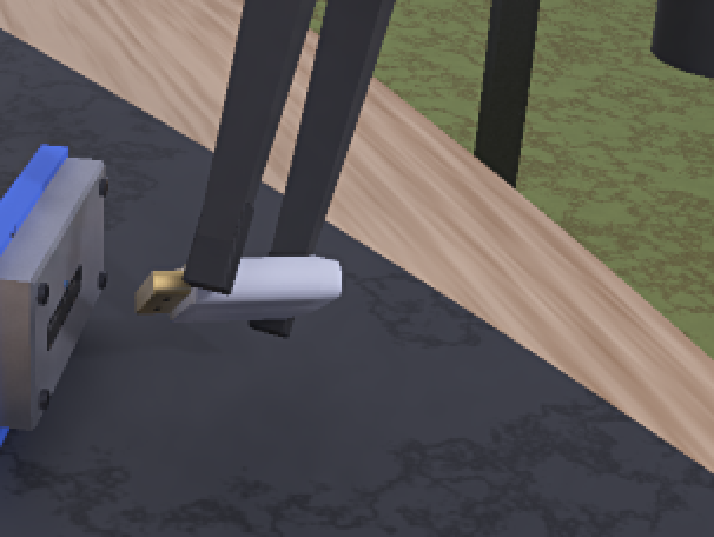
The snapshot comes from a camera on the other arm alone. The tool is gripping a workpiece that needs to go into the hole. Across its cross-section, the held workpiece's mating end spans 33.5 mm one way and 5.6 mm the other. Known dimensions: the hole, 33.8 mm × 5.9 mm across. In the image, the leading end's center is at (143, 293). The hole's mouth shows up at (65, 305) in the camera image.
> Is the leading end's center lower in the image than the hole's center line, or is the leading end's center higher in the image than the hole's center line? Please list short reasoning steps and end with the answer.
Leading end at (143, 293), hole at (65, 305)
Gap along the axis ≈ 19.3 mm
Pushed straight in, it lands at (65, 285)
Its miss has a component of 20.2 px up in the image
Scale that way ≈ 4.12 px/mm
Offset = 20.2 / 4.12 = 4.9 mm
Final answer: higher
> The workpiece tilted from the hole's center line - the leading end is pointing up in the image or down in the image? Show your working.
Leading end at (143, 293)
30 mm back along its center line: (266, 290)
If it were straight, that would be at (268, 307)
The difference has a component of 17.8 px up in the image
At about 4.19 px/mm, that's 17.8 / 4.19 = 4.2 mm
Its back end leans asin(4.2 / 30) = 8° that way, so its leading end points down in the image
Final answer: down
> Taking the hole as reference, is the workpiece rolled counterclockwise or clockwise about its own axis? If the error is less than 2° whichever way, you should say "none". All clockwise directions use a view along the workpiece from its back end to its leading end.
clockwise
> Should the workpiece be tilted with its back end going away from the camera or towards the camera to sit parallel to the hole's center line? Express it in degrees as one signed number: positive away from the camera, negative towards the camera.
-16
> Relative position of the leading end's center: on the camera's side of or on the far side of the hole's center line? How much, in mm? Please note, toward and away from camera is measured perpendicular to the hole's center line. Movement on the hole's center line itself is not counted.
Can't tell exactly from this view: somewhere between 8.0 mm to the camera's side and 4.0 mm to the far side. A closer look or another angle would help.
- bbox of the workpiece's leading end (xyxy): [134, 269, 153, 315]
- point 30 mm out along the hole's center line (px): (187, 319)
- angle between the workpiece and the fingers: 71°
